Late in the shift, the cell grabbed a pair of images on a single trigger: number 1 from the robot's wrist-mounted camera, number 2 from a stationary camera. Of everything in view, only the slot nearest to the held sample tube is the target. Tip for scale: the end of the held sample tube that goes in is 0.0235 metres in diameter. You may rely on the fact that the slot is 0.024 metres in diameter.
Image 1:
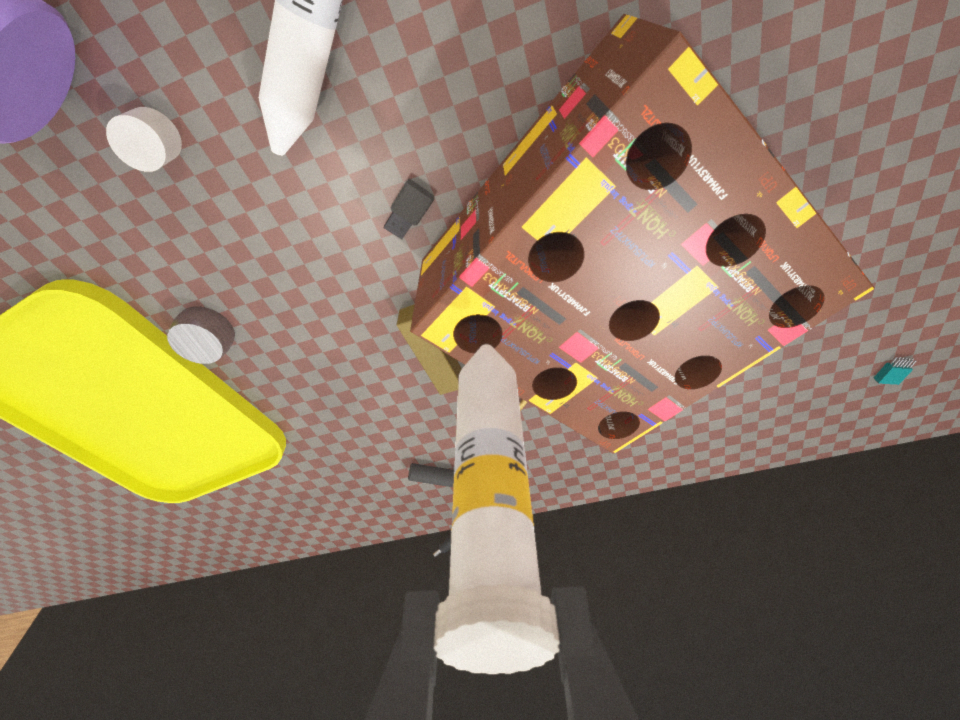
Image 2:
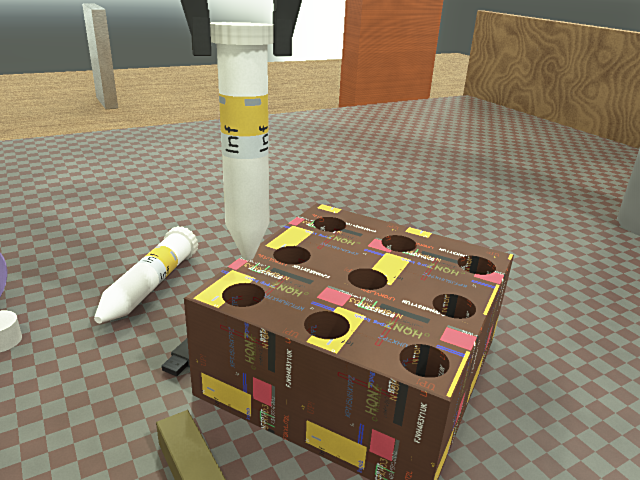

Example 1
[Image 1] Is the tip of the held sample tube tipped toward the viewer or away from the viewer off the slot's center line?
Away
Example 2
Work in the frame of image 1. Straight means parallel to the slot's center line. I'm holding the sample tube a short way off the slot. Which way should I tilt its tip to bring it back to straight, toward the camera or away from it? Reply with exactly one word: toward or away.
toward
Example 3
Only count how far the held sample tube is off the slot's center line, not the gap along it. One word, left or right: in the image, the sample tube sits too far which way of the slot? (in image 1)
right
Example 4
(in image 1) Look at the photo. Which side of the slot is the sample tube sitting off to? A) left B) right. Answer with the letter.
B
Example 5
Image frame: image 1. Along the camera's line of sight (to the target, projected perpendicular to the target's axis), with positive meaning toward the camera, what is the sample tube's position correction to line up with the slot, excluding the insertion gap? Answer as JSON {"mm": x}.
{"mm": -6.4}
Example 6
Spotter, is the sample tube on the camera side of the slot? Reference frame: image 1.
Yes
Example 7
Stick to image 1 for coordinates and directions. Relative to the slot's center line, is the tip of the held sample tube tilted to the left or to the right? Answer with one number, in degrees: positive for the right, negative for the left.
0
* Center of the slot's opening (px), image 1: [477, 334]
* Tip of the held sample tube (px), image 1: [486, 349]
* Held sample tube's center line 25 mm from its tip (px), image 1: [487, 386]
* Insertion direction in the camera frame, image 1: [-0.01, -0.65, 0.76]
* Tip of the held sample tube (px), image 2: [248, 257]
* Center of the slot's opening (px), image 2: [243, 294]
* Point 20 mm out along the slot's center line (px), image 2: [242, 263]
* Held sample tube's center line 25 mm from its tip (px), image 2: [247, 215]
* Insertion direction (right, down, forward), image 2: [-0.05, 0.88, 0.47]
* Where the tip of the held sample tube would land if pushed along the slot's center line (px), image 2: [249, 287]
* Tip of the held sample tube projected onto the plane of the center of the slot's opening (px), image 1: [485, 323]
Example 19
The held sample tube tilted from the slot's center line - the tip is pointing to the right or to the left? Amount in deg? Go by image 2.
0 degrees
